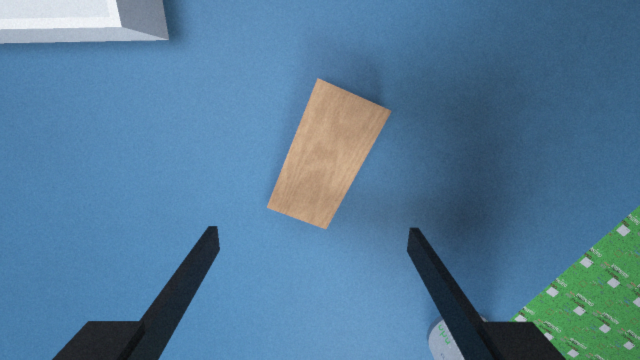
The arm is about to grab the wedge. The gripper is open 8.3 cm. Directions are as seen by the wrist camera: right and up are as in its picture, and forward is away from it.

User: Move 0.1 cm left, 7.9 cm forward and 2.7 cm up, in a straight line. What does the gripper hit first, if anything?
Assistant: The table

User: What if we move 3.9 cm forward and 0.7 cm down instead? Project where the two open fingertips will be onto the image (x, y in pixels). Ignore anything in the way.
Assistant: (242, 236) and (387, 237)

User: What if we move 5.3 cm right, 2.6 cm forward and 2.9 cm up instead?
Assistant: (337, 172) and (493, 174)

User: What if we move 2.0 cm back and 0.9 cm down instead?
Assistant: (200, 273) and (423, 273)
